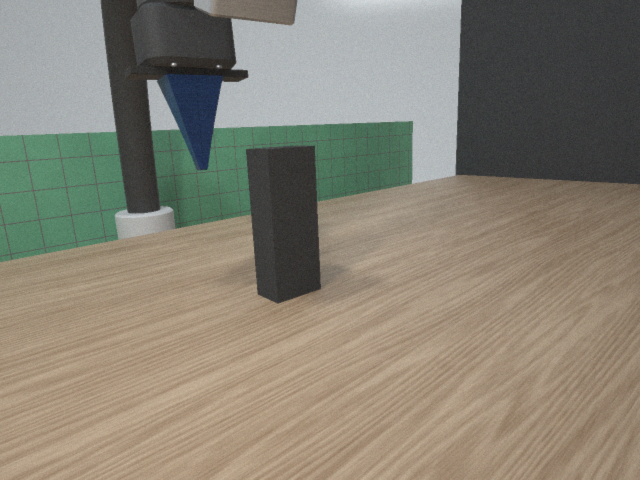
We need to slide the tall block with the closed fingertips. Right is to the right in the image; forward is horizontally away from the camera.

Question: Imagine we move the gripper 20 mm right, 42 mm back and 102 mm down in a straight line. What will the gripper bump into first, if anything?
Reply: The tall block
